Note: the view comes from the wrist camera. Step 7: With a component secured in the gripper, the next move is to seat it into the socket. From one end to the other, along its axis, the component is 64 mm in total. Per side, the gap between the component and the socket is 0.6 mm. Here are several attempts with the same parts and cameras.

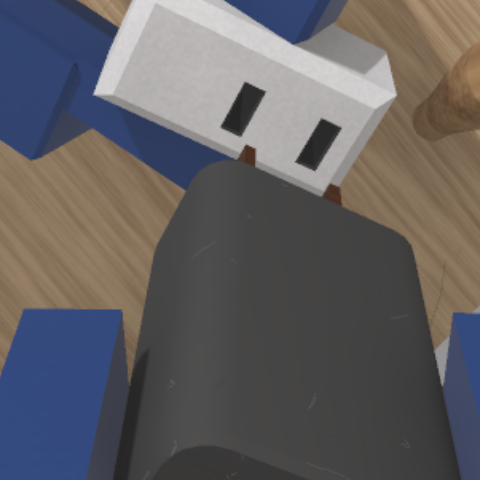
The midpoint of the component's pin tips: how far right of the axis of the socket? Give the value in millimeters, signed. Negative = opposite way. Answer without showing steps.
0.1

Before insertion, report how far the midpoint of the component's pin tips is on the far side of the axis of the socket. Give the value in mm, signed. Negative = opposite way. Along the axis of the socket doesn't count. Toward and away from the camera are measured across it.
-0.1
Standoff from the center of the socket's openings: 17.0 mm

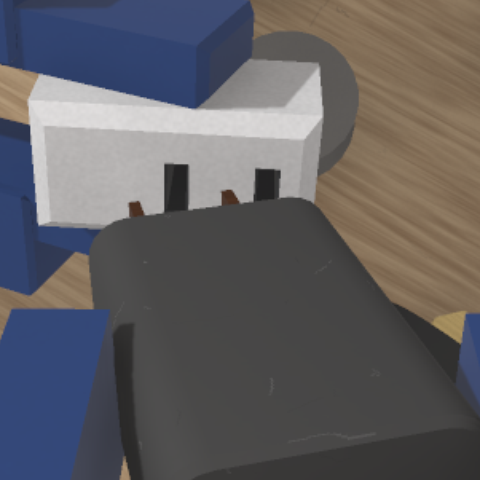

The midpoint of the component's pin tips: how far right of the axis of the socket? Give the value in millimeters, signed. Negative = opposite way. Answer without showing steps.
-5.1

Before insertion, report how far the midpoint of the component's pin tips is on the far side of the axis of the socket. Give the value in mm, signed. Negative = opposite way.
0.8
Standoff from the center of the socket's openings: 6.0 mm

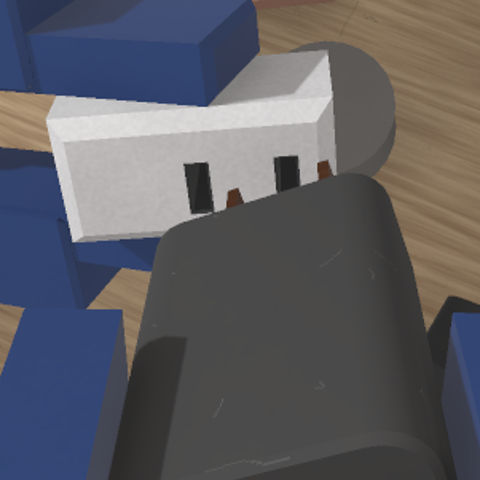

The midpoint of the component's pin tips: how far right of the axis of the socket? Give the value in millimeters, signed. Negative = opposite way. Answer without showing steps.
5.8

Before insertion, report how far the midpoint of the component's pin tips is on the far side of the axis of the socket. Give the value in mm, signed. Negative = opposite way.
-2.4
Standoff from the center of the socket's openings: 6.4 mm

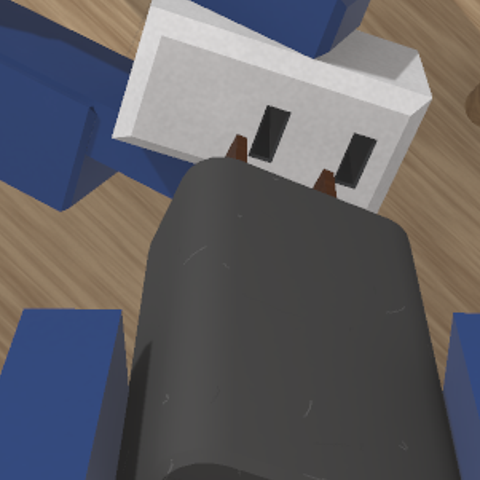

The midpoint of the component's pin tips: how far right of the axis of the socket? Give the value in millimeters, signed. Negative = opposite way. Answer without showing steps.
-5.1

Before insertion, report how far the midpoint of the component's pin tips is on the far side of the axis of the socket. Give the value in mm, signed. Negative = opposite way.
-0.4
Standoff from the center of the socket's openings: 6.8 mm

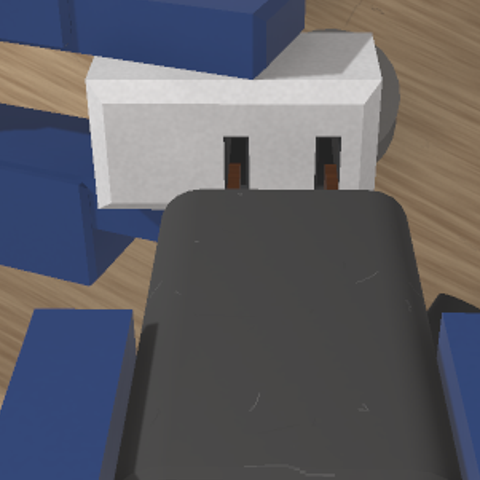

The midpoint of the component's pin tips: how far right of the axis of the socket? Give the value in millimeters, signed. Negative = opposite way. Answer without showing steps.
0.0

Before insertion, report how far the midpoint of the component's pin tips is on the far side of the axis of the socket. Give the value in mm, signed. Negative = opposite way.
0.0
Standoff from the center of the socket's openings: 5.7 mm

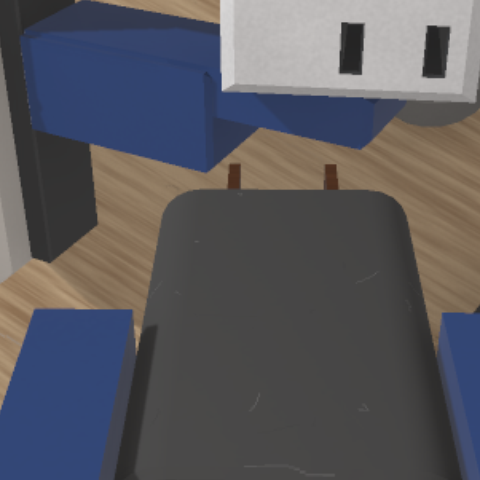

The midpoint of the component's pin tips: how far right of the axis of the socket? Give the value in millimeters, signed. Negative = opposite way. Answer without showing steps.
-13.5

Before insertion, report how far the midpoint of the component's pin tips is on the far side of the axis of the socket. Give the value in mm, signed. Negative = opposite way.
9.0
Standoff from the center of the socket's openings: 28.2 mm

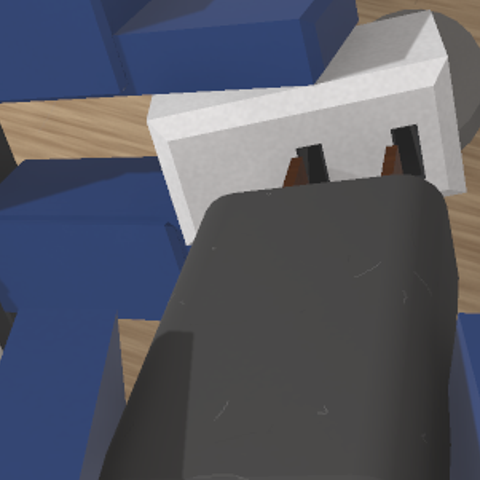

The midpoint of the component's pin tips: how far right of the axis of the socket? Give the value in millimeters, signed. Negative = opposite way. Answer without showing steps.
-1.8
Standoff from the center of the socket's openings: 1.6 mm

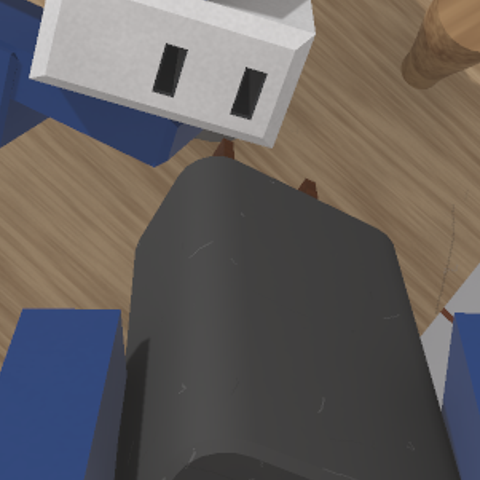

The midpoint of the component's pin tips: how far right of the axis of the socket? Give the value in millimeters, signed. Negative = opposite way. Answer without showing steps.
7.5

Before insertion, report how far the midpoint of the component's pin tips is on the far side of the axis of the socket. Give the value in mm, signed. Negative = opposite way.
2.2
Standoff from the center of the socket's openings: 25.4 mm
